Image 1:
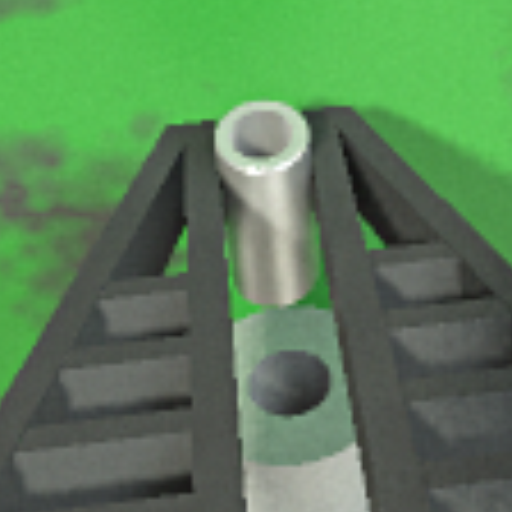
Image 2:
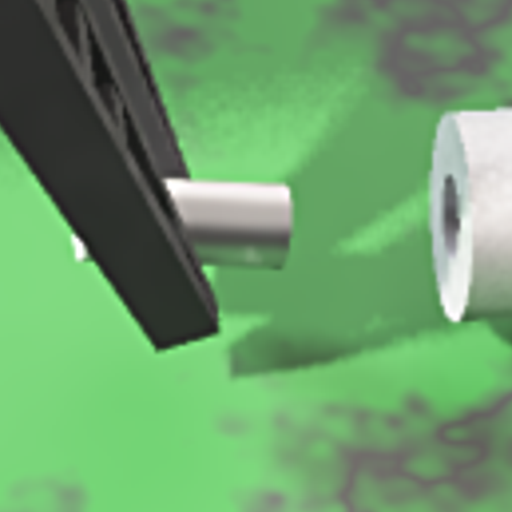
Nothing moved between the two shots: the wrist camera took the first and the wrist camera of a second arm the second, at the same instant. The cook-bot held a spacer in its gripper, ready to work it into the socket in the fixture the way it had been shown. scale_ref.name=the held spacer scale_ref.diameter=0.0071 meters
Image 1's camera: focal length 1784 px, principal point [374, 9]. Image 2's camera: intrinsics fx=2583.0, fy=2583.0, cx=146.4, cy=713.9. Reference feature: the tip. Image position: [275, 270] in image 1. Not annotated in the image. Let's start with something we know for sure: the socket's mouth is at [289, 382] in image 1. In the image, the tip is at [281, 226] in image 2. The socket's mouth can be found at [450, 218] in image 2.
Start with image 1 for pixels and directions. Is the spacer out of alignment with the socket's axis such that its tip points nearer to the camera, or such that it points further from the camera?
further

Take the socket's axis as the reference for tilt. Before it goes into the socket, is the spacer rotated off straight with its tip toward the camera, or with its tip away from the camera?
It's rotated with its tip away from the camera.
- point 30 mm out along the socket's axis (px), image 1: [264, 123]
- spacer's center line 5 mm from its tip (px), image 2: [223, 224]
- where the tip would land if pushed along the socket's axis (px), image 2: [452, 216]
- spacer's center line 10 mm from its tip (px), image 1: [267, 194]
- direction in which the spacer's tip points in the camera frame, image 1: [0.02, 0.69, 0.72]
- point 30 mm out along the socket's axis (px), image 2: [96, 238]
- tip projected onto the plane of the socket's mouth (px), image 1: [286, 387]
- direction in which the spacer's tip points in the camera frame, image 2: [0.98, 0.00, 0.19]

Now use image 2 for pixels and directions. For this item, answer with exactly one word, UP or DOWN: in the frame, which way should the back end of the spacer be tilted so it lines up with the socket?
DOWN

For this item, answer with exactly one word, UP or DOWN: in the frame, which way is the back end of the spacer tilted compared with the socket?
UP
